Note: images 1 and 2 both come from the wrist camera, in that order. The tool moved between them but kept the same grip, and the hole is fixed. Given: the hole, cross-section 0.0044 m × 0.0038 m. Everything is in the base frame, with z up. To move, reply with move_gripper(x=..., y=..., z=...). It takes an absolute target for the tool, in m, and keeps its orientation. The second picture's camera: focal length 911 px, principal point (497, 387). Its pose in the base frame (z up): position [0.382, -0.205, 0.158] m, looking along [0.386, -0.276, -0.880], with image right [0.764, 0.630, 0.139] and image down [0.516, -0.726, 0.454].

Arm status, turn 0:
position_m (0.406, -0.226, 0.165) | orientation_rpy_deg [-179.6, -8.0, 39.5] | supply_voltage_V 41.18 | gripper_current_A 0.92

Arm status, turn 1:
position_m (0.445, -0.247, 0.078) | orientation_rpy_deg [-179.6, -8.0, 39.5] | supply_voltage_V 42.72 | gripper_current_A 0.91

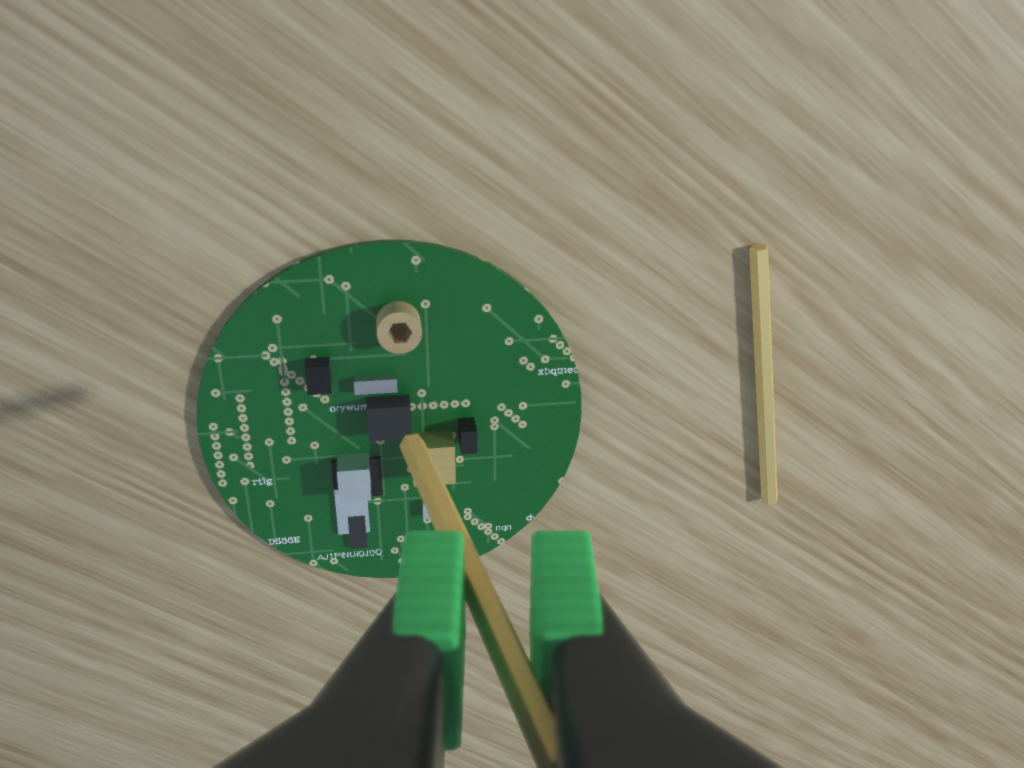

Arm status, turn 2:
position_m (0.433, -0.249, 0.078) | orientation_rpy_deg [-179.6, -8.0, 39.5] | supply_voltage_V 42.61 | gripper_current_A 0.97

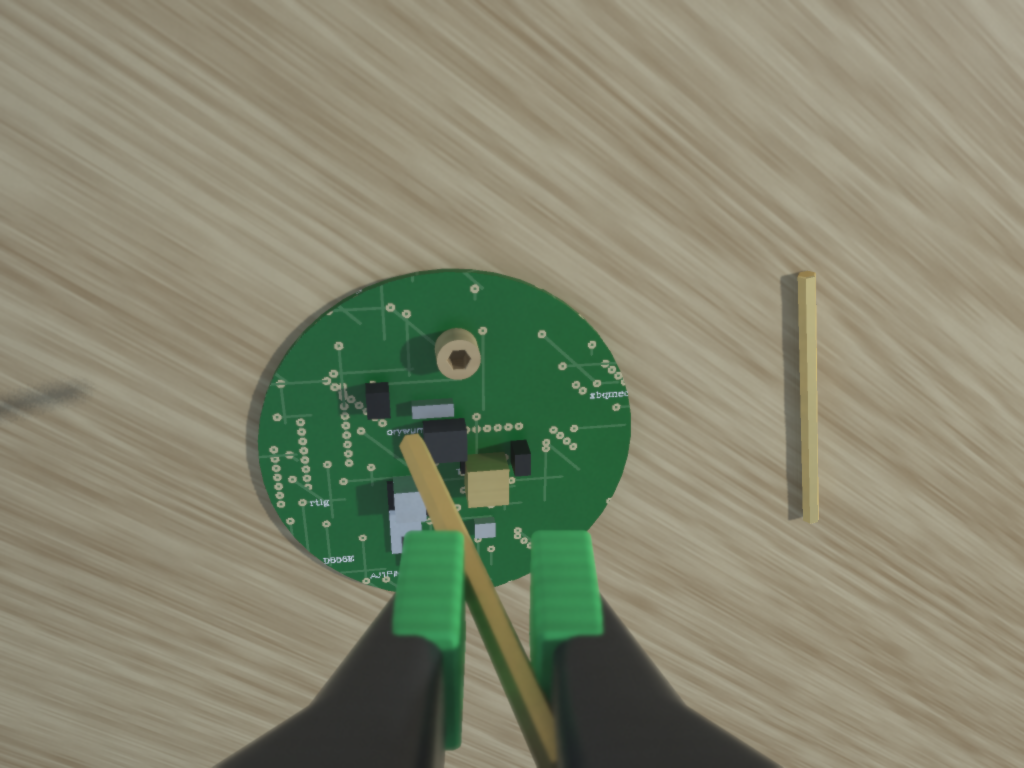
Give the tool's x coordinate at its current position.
0.433
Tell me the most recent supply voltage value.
42.61 V
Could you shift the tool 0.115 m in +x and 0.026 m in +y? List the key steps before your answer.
Now at (0.433, -0.249, 0.078)
Move by (0.115, 0.026, 0.000)
x: 0.433 + 0.115 = 0.548
y: -0.249 + 0.026 = -0.223
z: 0.078 + 0.000 = 0.078
Answer: move_gripper(x=0.548, y=-0.223, z=0.078)
